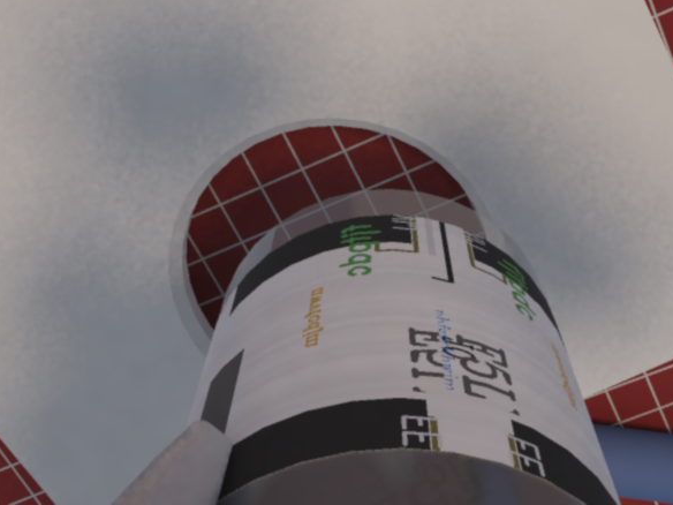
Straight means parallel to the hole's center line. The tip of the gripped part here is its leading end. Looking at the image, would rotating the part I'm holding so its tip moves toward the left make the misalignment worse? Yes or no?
Yes

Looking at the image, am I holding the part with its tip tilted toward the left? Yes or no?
Yes

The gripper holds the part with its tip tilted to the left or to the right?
The tip is tilted to the left.

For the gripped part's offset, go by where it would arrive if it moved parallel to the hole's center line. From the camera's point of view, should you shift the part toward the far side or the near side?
The far side

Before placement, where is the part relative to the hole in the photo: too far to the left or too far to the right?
It's too far to the right.

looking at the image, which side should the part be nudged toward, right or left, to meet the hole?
left
